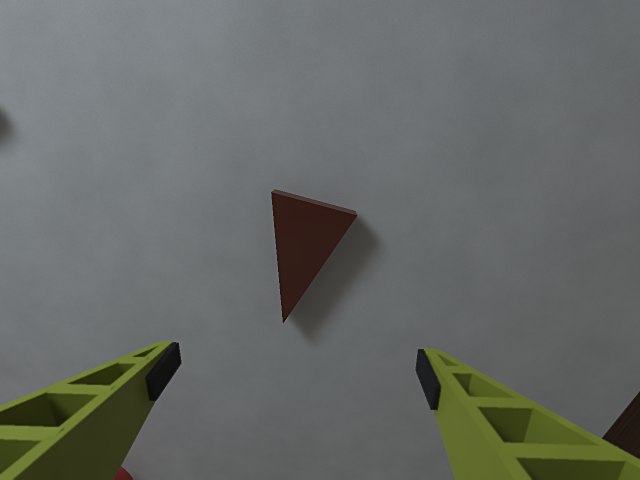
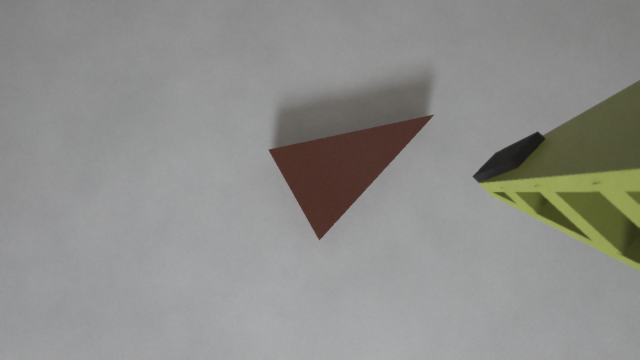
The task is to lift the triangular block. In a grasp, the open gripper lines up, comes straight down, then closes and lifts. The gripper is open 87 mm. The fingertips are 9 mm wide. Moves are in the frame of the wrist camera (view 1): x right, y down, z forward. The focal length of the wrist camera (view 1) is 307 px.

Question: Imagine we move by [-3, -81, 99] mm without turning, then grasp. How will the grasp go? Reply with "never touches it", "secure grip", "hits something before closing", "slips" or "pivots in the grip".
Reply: slips
